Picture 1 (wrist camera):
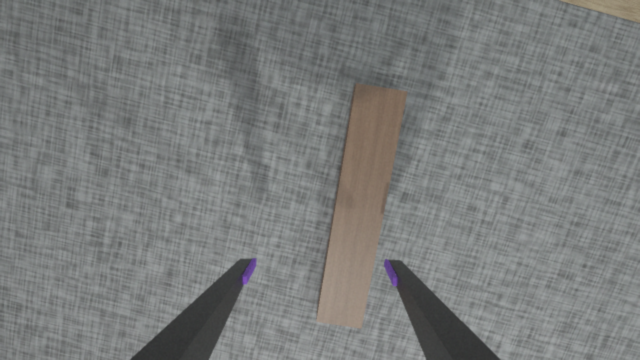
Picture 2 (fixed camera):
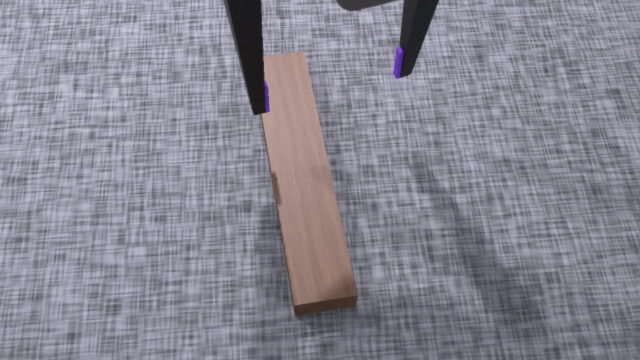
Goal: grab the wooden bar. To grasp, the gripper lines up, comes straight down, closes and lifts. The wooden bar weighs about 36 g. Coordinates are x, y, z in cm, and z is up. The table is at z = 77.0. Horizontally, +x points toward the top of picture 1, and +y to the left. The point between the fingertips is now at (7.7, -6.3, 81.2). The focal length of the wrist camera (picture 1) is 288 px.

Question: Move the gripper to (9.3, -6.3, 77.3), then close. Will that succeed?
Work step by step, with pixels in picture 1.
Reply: Open fingertips: (269, 211) and (371, 212)
Their height above the table: 0.3 cm
Way in: a finger hits the wooden bar at (374, 214).
Answer: No.
